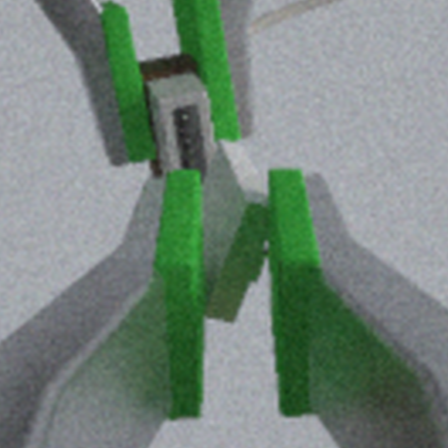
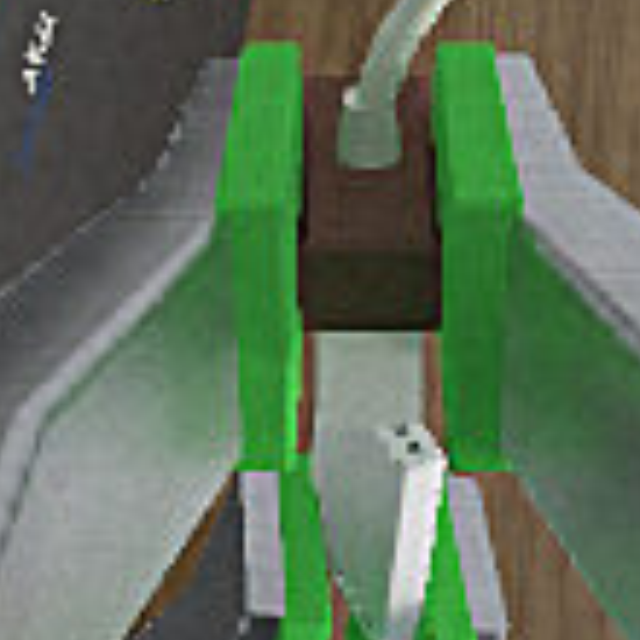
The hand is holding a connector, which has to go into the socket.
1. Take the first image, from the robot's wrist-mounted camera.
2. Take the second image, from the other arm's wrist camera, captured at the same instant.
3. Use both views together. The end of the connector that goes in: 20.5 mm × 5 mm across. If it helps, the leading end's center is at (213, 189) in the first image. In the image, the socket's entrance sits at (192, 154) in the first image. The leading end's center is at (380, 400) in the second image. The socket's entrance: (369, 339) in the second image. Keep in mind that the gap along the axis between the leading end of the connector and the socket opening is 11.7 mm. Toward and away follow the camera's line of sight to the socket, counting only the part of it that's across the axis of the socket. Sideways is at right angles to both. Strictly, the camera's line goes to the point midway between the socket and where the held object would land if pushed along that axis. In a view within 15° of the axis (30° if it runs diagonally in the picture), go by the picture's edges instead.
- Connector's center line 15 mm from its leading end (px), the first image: (226, 224)
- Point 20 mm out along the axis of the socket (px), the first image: (215, 193)
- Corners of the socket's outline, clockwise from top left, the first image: (171, 108), (197, 103), (211, 197), (186, 203)
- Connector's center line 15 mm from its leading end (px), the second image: (369, 495)
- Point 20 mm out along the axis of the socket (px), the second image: (370, 475)
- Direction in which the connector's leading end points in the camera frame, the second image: [0.08, -0.85, -0.53]
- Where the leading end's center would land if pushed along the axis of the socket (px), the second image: (380, 318)
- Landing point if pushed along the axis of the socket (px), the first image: (199, 167)
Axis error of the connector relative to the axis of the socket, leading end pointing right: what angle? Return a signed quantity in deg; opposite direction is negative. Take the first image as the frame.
4.7
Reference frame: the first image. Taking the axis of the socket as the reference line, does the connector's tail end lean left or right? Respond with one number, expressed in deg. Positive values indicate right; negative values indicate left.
-4.7
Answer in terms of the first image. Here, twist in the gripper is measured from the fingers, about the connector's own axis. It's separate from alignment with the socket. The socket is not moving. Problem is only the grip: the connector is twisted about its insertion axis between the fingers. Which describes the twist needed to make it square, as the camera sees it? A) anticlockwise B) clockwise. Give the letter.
A
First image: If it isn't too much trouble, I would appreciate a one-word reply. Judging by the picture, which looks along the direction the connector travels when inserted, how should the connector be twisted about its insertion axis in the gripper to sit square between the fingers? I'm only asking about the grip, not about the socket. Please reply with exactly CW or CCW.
CCW
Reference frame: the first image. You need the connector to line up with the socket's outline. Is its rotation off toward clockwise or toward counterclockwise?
It's off toward clockwise.
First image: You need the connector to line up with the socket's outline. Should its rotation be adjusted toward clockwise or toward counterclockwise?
It should be adjusted toward counterclockwise.
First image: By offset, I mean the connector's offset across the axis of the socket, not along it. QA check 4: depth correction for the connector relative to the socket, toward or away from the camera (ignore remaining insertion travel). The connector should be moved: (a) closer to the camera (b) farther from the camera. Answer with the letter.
a
